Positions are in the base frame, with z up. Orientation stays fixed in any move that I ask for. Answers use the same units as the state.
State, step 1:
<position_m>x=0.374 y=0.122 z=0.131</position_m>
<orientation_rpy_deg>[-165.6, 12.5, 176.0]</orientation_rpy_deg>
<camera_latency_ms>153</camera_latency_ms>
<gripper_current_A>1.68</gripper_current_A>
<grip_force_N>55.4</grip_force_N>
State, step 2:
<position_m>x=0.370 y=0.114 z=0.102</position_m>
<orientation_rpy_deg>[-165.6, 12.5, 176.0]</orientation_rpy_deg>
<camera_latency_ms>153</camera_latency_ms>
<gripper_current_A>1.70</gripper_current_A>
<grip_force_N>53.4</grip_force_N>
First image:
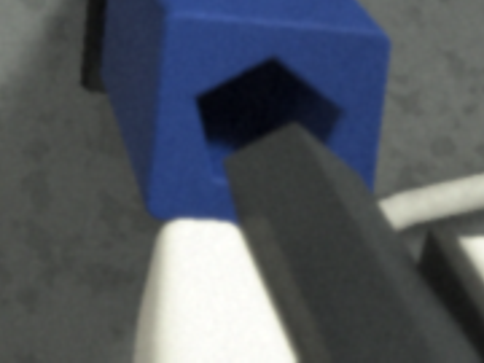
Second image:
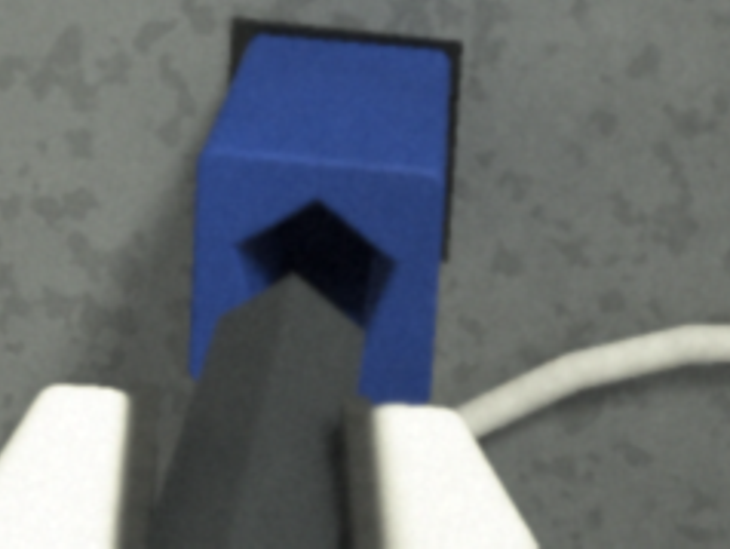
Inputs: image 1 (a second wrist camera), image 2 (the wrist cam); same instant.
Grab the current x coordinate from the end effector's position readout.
0.370 m
